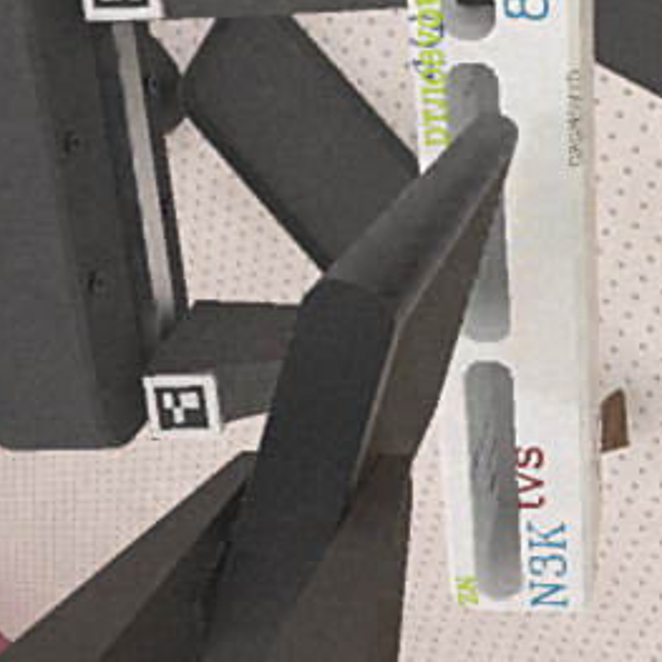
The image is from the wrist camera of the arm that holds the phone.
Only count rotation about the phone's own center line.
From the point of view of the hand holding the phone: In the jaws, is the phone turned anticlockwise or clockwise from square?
Clockwise
